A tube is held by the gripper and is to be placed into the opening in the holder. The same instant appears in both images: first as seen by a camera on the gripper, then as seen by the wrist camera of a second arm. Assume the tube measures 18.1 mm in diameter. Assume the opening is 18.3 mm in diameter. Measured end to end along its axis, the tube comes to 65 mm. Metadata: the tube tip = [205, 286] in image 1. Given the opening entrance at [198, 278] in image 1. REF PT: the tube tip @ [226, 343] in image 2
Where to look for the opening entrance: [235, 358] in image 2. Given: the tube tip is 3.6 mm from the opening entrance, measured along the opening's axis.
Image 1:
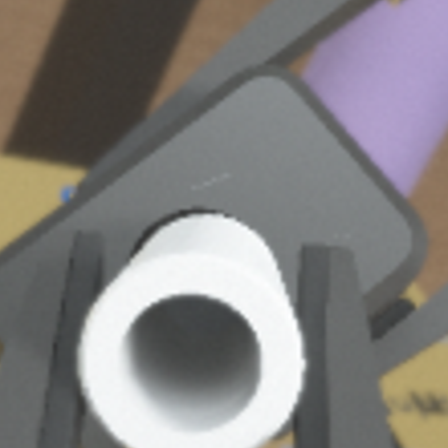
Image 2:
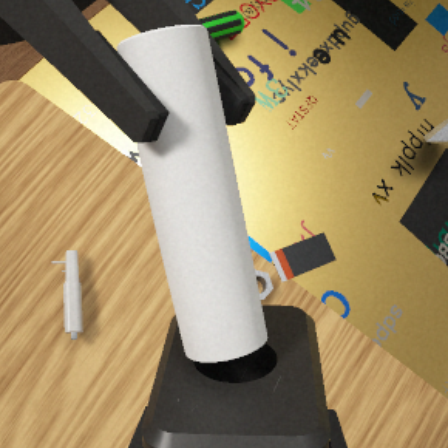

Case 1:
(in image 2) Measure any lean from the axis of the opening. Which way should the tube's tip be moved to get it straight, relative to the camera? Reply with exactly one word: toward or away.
away

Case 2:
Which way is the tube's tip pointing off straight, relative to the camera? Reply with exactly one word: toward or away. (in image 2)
toward

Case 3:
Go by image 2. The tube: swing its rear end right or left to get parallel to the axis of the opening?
right

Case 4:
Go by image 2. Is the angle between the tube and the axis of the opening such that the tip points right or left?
right

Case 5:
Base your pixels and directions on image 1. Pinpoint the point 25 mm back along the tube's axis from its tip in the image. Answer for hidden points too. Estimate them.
[201, 309]

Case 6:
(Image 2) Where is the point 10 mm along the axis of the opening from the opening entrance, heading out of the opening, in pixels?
[235, 318]

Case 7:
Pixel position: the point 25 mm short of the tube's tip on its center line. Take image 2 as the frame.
[201, 230]

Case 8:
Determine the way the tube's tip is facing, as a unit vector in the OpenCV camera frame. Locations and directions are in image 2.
[0.19, 0.94, 0.29]

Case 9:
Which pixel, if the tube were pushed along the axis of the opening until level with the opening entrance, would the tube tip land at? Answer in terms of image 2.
[226, 357]

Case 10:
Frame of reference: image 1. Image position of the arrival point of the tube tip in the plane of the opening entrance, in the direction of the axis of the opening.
[206, 291]

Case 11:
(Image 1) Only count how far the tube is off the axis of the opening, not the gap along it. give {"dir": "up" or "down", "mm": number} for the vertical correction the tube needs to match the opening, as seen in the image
{"dir": "up", "mm": 1.7}

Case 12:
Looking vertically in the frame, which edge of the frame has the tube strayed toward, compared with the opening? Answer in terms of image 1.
The bottom edge
